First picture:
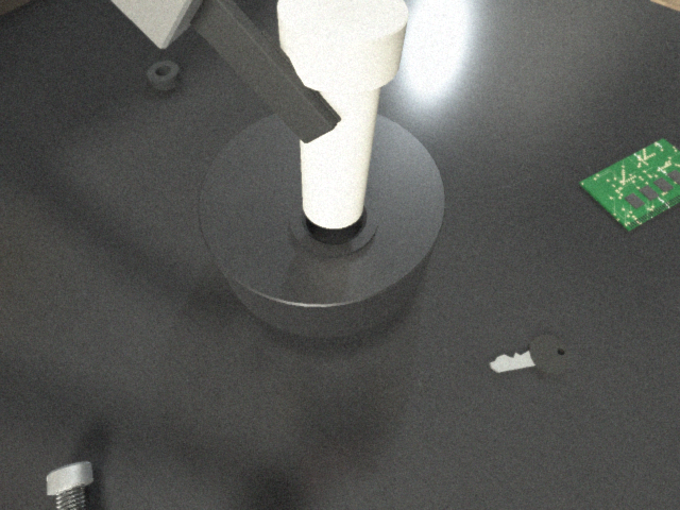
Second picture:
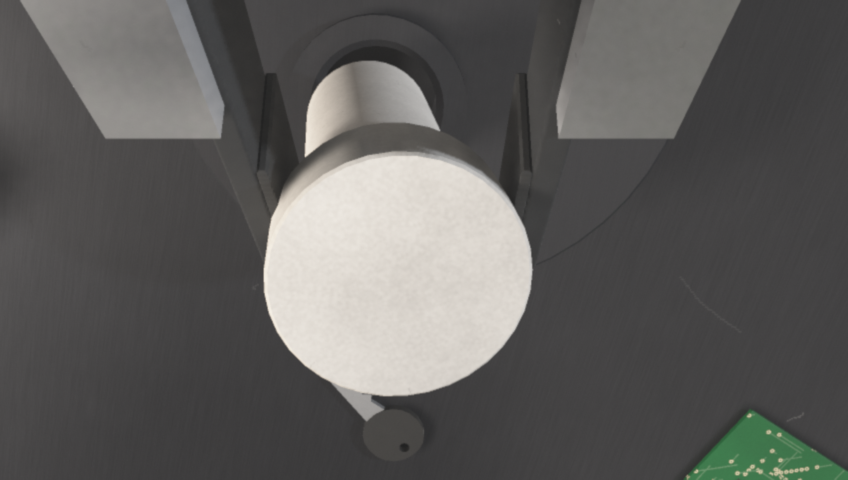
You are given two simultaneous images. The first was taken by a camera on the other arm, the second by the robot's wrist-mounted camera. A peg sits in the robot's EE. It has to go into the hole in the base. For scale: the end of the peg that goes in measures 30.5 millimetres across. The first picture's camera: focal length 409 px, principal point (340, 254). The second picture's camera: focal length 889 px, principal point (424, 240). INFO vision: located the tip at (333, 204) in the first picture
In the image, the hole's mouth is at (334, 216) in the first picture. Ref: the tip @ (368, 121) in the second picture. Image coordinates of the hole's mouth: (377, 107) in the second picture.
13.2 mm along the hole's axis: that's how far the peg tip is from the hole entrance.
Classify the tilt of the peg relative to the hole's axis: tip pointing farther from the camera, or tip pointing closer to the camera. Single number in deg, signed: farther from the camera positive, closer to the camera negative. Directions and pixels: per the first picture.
-5
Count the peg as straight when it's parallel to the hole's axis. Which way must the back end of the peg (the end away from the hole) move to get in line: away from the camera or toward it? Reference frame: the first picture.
Toward it
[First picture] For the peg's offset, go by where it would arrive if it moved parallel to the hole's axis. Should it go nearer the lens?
No
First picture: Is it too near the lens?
Yes
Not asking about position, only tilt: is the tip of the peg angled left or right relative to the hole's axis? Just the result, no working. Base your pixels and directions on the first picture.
Left
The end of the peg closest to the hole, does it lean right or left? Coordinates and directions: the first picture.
It leans left.
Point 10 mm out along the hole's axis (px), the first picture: (333, 205)
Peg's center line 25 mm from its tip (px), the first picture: (335, 168)
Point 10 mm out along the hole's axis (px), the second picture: (375, 116)
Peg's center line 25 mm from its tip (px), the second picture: (374, 150)
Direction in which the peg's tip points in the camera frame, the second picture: [-0.11, -0.38, 0.92]
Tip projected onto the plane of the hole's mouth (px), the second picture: (371, 109)
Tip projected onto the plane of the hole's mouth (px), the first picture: (334, 218)
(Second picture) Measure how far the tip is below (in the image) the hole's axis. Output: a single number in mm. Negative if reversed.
0.7
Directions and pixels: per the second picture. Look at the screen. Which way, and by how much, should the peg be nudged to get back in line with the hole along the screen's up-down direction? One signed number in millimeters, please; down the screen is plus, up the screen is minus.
-0.7 mm
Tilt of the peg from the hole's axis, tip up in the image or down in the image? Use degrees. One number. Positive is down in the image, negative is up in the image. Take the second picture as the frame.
-1
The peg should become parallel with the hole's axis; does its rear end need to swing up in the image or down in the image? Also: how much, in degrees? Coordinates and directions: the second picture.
1 degree up
